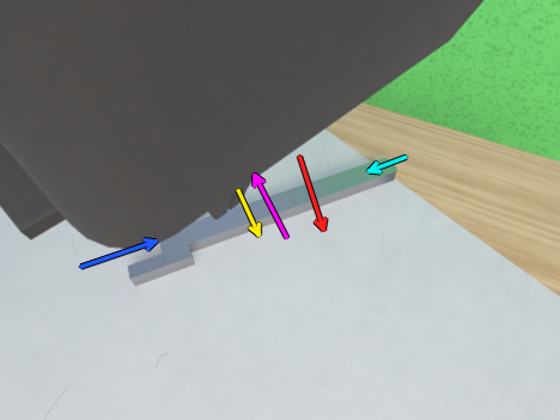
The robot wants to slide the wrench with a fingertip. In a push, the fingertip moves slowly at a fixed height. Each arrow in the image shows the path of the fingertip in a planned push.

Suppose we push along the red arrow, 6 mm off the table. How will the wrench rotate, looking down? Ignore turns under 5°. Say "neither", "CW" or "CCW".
CW
